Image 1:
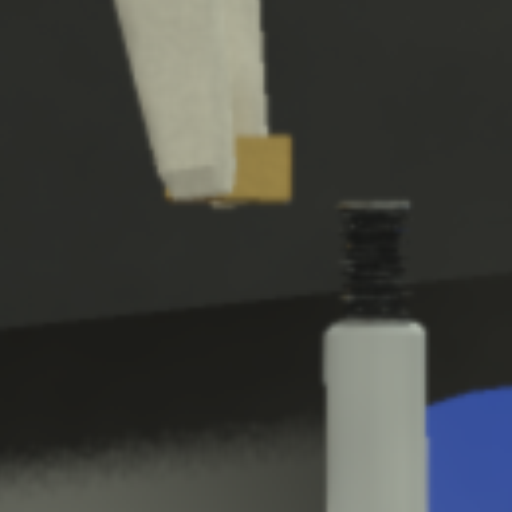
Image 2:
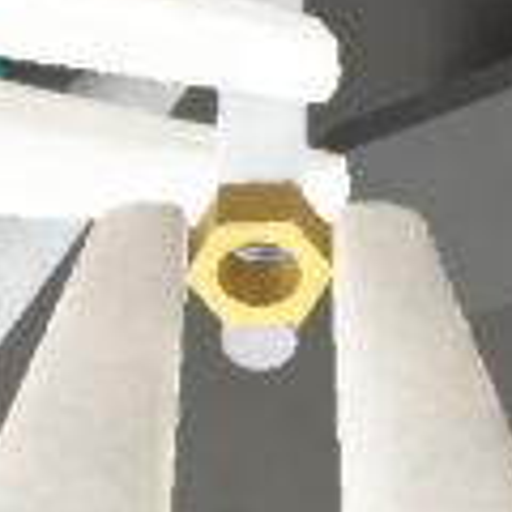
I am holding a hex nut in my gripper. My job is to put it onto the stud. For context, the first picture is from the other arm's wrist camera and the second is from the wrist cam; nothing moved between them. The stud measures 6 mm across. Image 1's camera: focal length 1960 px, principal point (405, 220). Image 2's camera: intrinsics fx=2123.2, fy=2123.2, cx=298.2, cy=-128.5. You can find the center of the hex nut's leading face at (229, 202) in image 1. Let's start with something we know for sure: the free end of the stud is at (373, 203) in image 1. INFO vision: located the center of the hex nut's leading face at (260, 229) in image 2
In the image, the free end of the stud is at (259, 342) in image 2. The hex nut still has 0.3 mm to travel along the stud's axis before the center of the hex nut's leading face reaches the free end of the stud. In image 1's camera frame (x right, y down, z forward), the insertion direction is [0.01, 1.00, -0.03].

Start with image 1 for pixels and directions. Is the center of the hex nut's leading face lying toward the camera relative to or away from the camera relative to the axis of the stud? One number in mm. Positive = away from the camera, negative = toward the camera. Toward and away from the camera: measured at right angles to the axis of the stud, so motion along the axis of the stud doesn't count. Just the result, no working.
1.5

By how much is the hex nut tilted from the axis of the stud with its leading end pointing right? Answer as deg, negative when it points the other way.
-1

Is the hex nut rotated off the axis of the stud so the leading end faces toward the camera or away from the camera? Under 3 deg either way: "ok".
ok

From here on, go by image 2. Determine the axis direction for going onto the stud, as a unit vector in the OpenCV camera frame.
[-0.01, -0.49, 0.87]

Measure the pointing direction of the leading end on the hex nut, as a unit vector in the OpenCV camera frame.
[0.01, -0.50, 0.86]

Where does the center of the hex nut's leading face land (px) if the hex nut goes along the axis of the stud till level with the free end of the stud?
(260, 227)

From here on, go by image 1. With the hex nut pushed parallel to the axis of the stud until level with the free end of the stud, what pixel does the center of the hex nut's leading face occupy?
(229, 205)

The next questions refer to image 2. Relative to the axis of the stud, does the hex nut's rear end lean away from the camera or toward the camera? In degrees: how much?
away, 1 deg
